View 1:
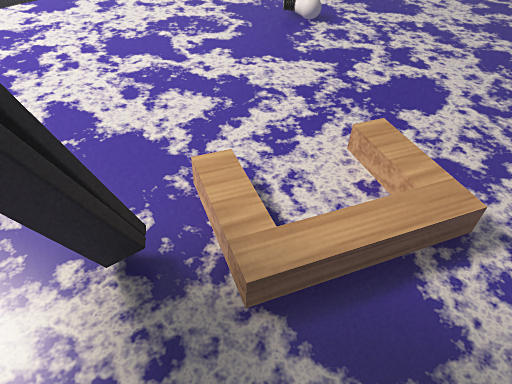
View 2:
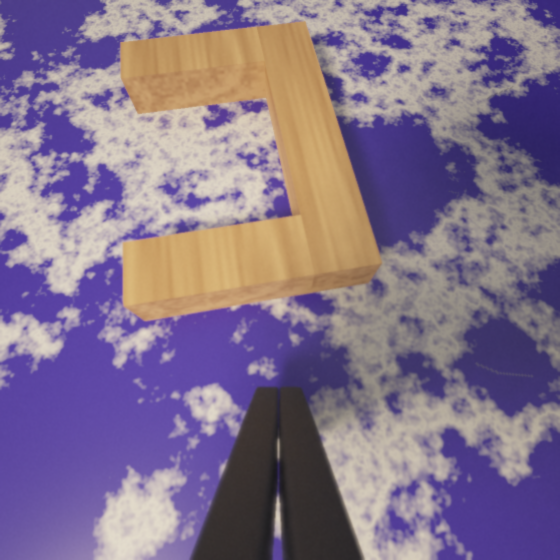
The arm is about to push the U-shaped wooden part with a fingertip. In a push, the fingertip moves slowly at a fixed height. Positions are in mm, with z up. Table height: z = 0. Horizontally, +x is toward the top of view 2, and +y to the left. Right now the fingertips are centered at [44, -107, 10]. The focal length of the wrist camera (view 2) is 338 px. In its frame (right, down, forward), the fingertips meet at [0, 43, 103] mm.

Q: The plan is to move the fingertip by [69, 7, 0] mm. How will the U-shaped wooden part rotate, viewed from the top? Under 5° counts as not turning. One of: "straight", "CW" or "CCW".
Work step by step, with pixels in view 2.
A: The push goes from [278, 420] to [260, 223].
In view 2, it goes mostly up.
The center of mass is at [258, 150].
The push's line passes through the center of mass.
Pushing up, through the center of mass, slides it with almost no turn.
Answer: straight
